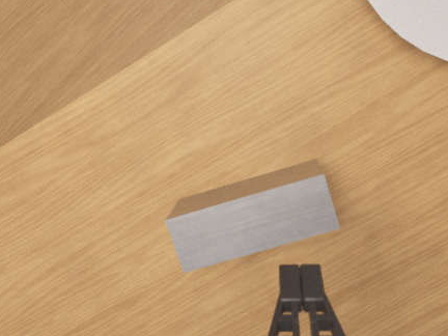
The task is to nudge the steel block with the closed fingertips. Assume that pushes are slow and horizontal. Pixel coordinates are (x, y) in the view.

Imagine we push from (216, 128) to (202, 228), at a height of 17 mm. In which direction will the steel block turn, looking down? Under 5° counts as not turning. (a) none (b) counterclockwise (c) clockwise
b
